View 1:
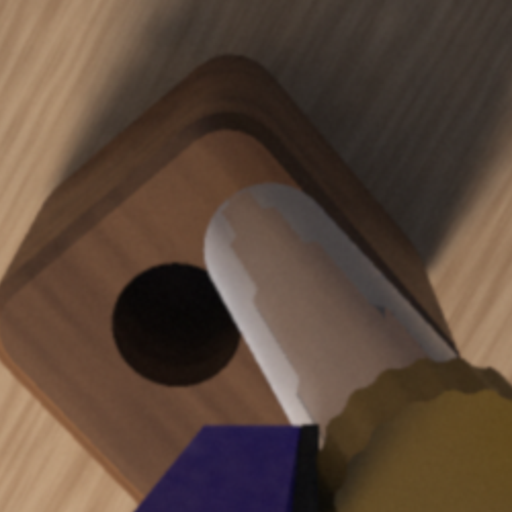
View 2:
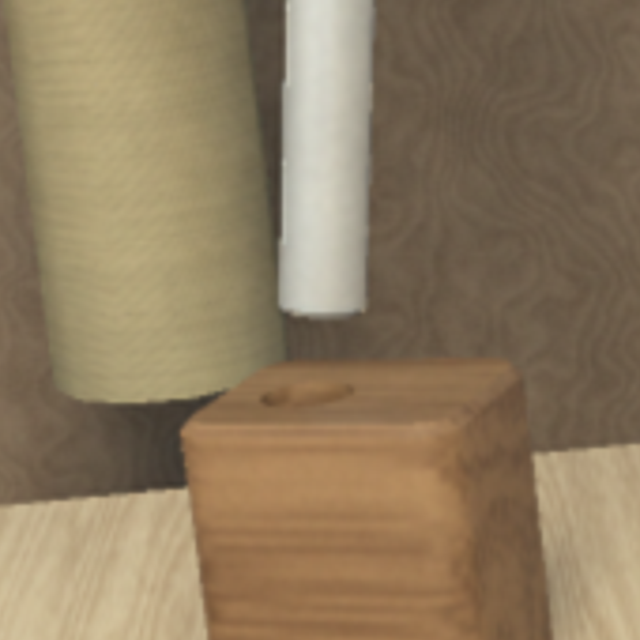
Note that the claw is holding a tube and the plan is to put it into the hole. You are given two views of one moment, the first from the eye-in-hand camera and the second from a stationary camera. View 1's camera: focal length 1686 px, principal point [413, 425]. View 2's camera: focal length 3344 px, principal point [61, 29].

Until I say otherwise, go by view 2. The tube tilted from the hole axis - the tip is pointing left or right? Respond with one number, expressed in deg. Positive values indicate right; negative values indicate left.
-8.3
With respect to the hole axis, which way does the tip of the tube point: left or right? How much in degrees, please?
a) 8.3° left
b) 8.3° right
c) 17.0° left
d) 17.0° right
a
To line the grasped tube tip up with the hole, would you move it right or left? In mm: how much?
Left, 4.3 mm
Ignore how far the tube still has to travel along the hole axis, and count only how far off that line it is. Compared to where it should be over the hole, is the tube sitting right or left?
right
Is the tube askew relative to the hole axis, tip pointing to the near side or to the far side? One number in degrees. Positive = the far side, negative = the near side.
-3.7
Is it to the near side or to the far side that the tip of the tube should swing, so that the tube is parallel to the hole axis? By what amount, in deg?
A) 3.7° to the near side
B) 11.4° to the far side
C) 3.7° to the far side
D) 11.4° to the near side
C
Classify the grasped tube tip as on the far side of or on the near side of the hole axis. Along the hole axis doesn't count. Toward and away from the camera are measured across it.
Far side
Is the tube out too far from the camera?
Yes
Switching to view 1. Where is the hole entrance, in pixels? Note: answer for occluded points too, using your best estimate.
[177, 325]
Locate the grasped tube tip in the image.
[267, 245]
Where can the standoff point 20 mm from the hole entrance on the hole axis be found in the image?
[170, 375]
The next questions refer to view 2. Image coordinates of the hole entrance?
[307, 394]
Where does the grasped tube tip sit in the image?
[323, 311]
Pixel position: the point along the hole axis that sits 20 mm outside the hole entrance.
[293, 278]
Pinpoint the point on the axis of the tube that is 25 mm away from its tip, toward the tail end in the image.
[326, 166]
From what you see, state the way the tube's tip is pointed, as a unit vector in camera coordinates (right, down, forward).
[-0.02, 1.00, 0.08]
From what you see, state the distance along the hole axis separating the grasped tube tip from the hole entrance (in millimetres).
10.1 mm
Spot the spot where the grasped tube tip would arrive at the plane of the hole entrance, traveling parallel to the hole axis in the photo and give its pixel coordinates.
[329, 368]
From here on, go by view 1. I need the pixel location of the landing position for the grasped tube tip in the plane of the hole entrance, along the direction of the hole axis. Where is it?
[266, 226]
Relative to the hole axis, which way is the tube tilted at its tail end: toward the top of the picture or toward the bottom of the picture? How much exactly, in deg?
Down, 0.6°
